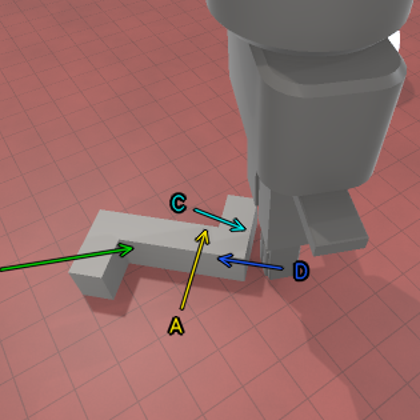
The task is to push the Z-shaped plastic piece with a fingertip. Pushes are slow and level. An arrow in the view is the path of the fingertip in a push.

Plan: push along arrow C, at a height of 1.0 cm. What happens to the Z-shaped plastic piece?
It slides, and turns clockwise by about 15° (seen from above).
